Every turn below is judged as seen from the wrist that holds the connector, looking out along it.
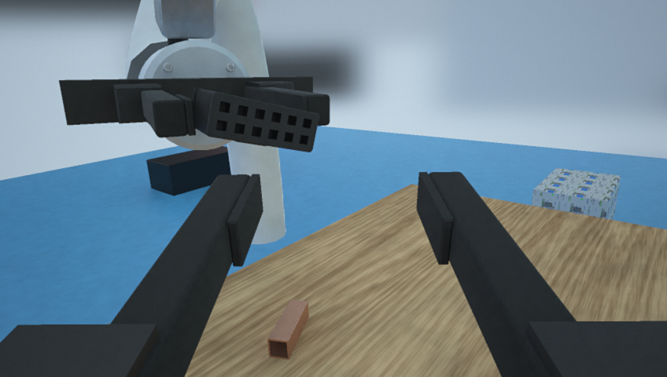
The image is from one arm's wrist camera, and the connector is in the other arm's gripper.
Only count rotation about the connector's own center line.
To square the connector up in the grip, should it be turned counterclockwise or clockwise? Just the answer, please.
Clockwise
